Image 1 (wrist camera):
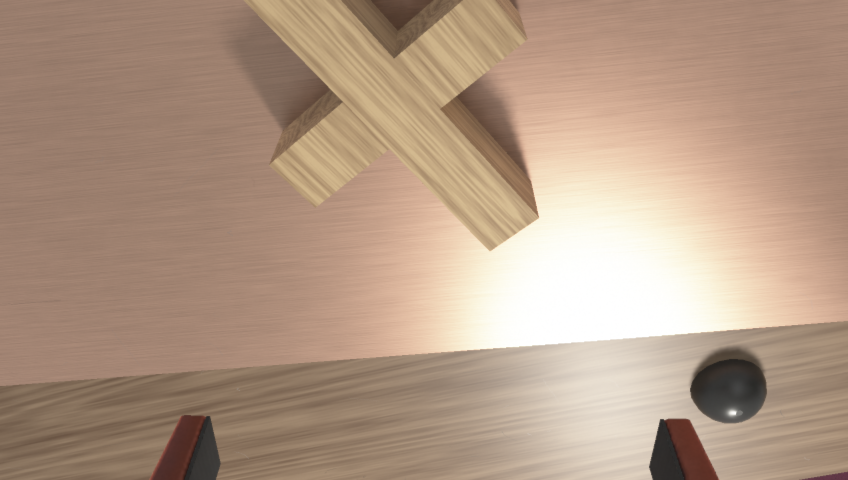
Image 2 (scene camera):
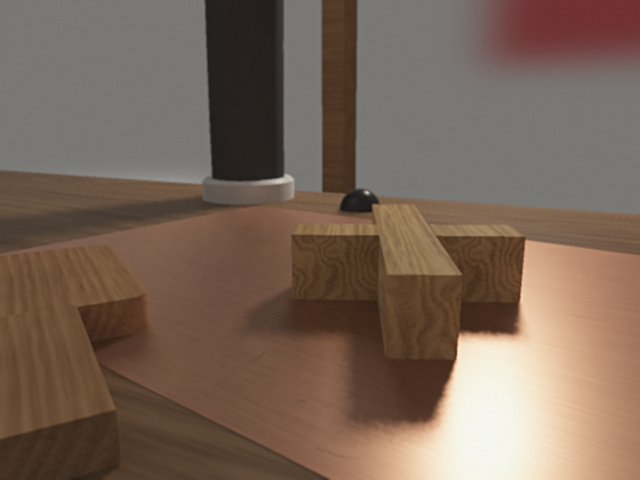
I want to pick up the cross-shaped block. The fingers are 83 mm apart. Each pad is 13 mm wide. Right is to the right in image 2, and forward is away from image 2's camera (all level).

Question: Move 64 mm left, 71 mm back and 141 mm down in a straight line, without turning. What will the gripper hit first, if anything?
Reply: Nothing
